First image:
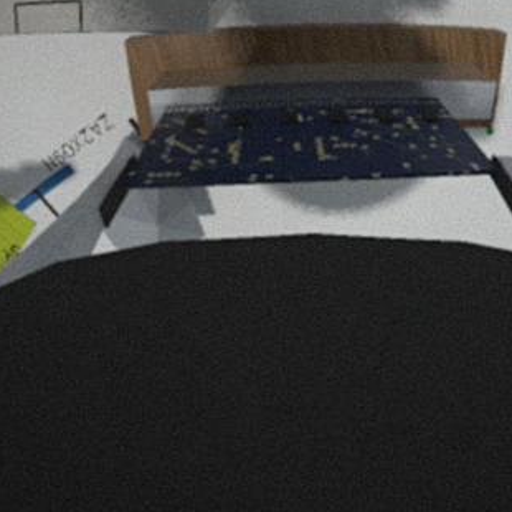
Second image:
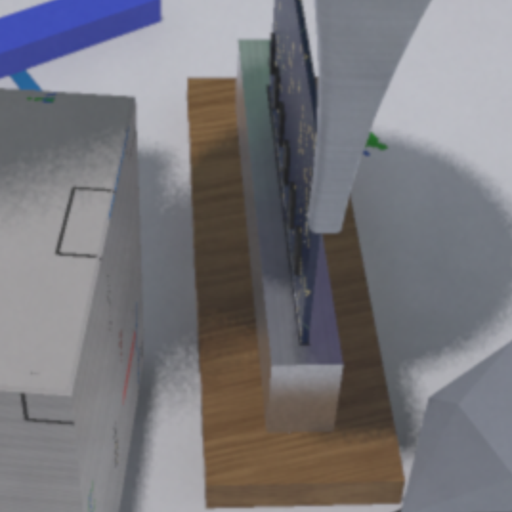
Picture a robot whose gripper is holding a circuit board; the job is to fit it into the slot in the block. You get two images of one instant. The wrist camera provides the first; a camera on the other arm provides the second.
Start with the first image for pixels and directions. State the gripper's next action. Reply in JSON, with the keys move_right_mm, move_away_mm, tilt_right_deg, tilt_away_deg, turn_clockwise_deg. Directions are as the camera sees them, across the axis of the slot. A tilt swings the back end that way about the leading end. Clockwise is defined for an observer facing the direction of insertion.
{"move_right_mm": 0.1, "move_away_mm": -0.2, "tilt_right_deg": 0, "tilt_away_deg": 0, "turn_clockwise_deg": 0}
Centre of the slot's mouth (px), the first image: (304, 102)
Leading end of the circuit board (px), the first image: (304, 103)
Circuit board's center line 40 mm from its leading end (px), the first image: (313, 162)
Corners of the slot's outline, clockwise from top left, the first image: (170, 106), (434, 97), (433, 103), (171, 112)
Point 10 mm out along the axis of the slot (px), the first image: (306, 114)
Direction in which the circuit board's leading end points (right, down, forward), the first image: [-0.08, -0.52, 0.85]
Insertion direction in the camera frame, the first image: [-0.08, -0.52, 0.85]
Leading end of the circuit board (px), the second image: (286, 199)
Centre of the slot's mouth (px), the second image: (285, 199)
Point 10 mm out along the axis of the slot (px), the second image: (288, 165)
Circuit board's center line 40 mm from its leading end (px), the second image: (298, 48)
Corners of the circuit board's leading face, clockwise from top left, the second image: (269, 90), (275, 90), (307, 335), (299, 335)
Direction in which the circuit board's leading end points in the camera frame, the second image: [-0.02, 0.70, 0.71]
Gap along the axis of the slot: 0.1 mm
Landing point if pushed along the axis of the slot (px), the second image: (286, 199)
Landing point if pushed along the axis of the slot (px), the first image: (304, 103)
